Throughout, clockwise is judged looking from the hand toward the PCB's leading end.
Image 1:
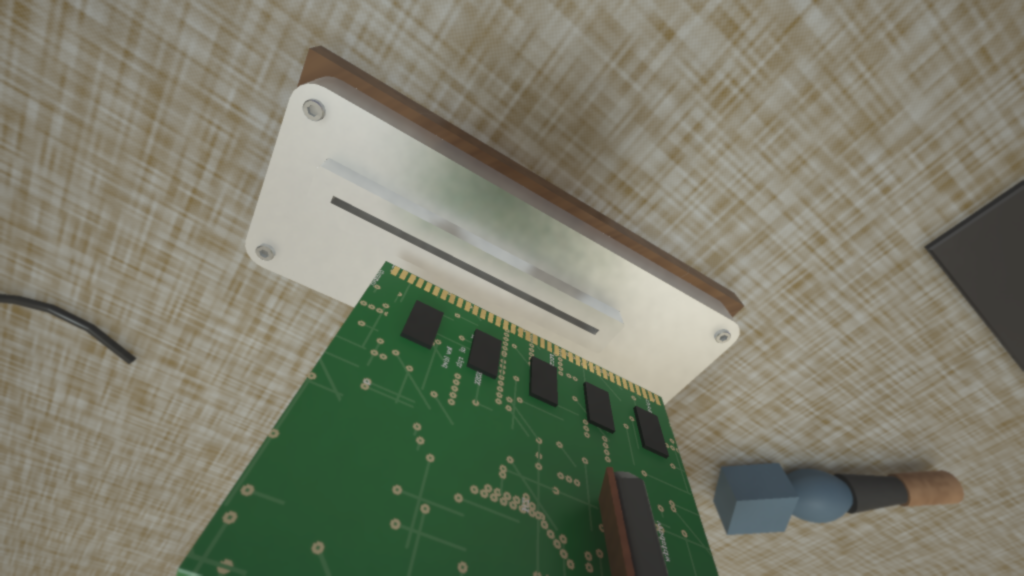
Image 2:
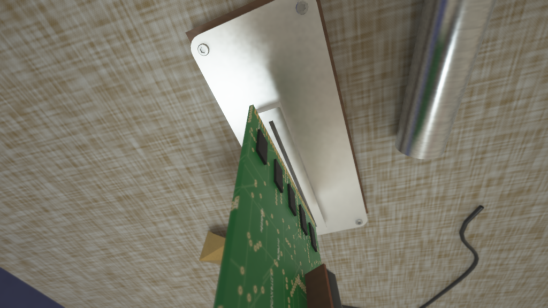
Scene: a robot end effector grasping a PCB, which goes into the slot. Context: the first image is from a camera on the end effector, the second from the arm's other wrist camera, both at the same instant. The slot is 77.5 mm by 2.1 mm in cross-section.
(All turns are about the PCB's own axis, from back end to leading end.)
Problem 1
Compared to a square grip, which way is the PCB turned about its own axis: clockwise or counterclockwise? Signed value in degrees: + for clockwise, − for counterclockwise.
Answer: 27
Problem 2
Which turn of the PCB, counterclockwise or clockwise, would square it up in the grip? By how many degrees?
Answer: Counterclockwise, 27 degrees
